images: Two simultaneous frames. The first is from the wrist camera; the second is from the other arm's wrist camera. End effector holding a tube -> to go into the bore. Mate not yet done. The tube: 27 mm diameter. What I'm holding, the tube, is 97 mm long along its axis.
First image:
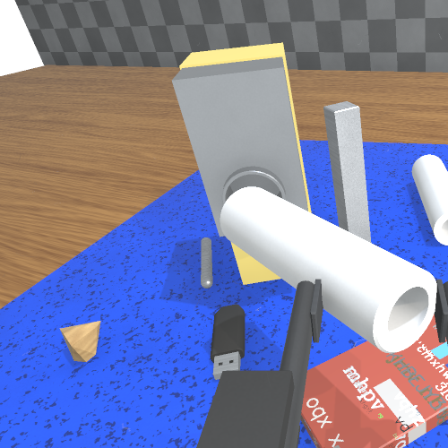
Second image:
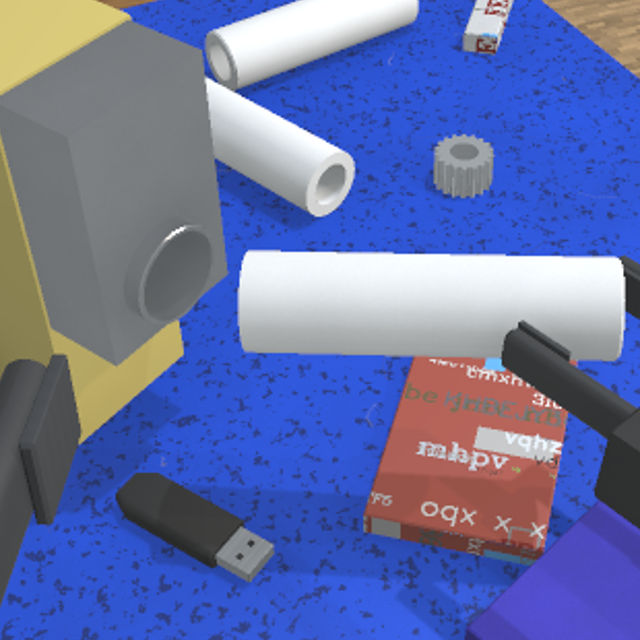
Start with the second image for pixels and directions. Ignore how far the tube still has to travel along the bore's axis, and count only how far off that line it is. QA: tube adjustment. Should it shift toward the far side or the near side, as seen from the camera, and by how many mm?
Far side, 3.6 mm
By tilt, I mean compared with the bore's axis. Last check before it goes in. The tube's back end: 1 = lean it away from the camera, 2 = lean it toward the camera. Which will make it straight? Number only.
2
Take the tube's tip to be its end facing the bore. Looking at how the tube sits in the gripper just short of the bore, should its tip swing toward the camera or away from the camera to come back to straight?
Its tip should swing 19° away from the camera.
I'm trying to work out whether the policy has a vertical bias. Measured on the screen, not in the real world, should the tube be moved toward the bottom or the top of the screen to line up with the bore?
Bottom
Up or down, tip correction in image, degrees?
Up 26°
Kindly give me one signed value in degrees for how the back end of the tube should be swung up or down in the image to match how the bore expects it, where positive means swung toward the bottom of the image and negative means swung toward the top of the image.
+26°
